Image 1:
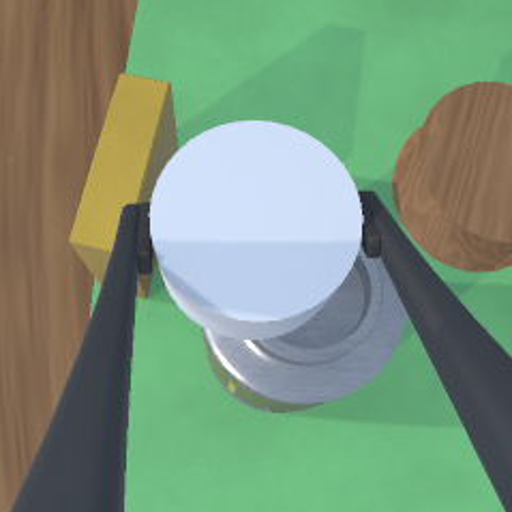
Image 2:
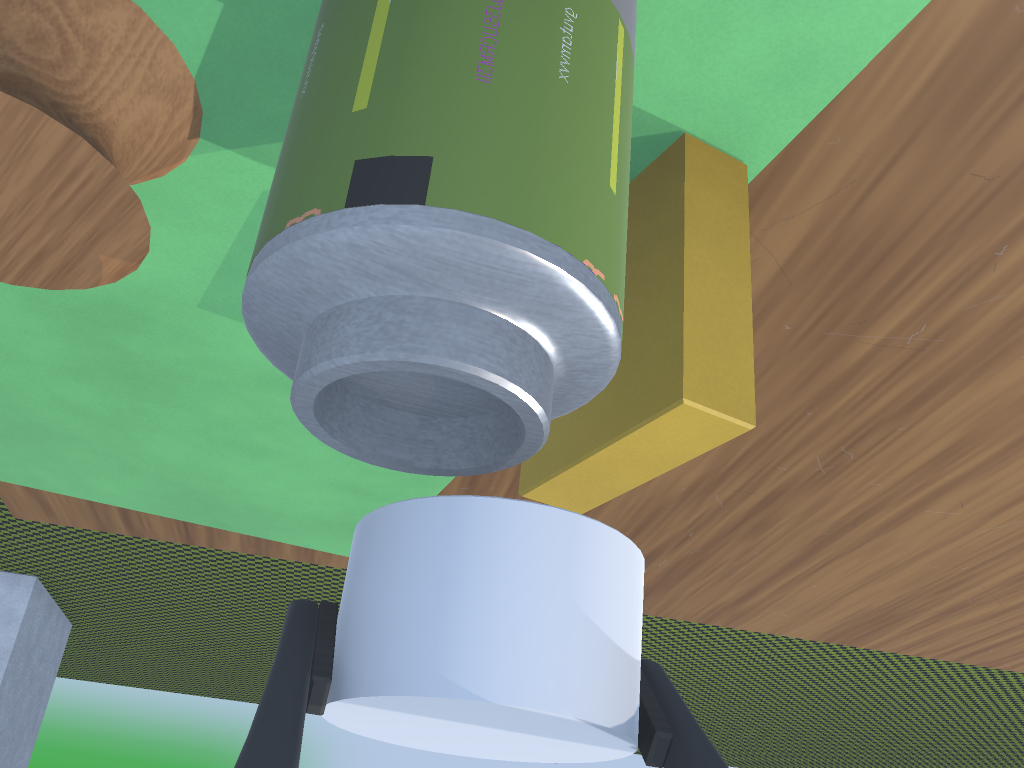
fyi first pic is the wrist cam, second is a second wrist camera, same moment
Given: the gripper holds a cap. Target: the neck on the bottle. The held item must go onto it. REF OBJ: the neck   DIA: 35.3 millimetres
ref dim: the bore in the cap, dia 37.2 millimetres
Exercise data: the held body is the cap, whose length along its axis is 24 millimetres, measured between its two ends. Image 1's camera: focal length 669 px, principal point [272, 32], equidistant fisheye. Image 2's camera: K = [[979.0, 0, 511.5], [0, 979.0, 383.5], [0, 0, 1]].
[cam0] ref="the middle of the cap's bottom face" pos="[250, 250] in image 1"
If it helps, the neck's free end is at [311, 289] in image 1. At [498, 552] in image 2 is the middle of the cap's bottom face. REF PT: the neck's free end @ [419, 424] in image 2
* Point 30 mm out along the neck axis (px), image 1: [330, 256]
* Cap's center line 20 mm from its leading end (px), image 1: [255, 222]
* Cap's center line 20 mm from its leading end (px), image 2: [482, 701]
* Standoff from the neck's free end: 13.3 mm
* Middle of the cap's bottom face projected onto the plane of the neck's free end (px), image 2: [507, 464]
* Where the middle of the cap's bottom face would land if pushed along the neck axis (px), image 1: [247, 265]

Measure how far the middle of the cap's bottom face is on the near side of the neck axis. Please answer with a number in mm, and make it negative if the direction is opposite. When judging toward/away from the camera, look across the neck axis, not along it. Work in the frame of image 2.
-9.4

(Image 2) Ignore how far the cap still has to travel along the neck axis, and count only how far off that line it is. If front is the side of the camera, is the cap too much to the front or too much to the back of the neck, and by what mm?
Too much to the back, 9.4 mm.

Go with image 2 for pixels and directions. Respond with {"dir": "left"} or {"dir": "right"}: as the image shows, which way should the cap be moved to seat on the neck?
{"dir": "left"}

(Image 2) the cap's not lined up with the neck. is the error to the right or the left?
to the right

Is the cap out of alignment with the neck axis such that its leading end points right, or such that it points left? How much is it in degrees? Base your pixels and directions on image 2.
Right, 0.6°

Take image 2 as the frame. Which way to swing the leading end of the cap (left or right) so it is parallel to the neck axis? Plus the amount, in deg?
Left, 0.6°
